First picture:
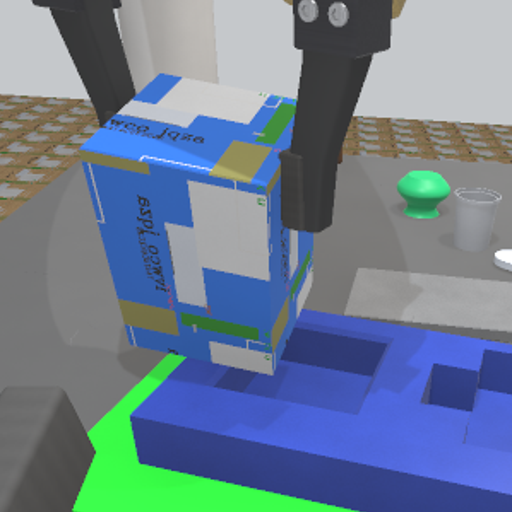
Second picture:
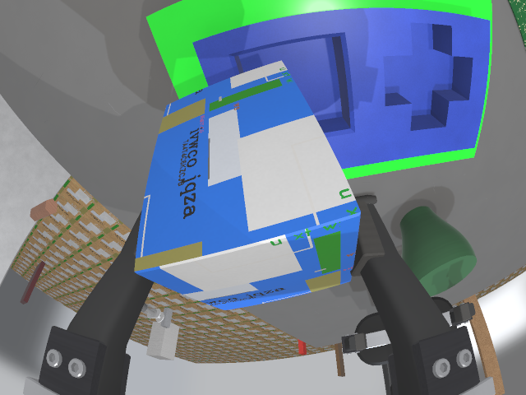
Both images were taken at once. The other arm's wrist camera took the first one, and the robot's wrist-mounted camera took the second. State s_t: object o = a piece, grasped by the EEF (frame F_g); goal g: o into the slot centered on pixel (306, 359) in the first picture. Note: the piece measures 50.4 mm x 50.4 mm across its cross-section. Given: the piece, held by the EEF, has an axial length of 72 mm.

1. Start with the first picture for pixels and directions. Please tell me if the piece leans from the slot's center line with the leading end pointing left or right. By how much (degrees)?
0 deg
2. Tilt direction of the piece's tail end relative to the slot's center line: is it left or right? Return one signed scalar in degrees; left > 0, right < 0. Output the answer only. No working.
0
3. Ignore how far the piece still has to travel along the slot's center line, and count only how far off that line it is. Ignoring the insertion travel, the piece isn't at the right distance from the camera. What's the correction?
Bring it closer to the camera.
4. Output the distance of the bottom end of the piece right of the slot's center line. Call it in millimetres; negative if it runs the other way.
-28.3
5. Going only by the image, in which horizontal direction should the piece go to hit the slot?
Rightward
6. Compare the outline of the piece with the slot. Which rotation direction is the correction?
Clockwise
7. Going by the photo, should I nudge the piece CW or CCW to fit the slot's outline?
Nudge it 4° CW.
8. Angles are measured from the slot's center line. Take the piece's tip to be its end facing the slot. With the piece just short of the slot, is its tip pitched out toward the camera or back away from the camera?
Back away from the camera
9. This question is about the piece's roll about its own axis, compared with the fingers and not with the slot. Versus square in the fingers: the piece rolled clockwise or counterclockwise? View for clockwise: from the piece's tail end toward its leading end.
Counterclockwise
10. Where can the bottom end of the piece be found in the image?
x=227, y=313
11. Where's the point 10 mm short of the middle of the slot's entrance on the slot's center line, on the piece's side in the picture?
x=306, y=336
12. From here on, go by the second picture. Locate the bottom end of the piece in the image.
x=242, y=126
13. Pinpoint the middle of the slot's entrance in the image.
x=298, y=93
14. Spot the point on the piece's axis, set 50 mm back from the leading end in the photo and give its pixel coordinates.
x=256, y=217
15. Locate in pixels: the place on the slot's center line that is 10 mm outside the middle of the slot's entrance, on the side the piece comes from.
x=301, y=100
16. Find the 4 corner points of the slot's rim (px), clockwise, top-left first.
x=233, y=57, x=341, y=36, x=351, y=130, x=261, y=147
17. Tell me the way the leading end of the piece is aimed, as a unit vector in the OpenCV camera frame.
[-0.14, -0.80, 0.58]
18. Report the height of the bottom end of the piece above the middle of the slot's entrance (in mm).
16.2 mm
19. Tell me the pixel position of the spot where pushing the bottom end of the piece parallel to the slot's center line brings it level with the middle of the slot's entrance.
x=244, y=113
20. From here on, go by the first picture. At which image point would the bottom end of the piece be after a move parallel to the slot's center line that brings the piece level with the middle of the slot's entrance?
x=230, y=351
